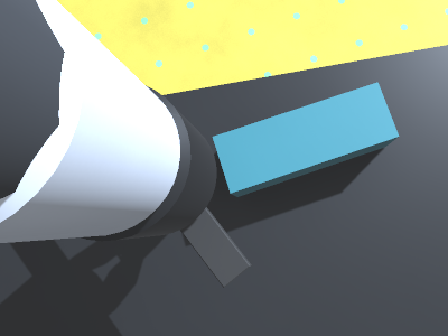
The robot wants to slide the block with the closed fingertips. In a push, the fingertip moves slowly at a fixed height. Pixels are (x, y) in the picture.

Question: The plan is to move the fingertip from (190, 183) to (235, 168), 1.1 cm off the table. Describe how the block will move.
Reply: It slides along with almost no turn.
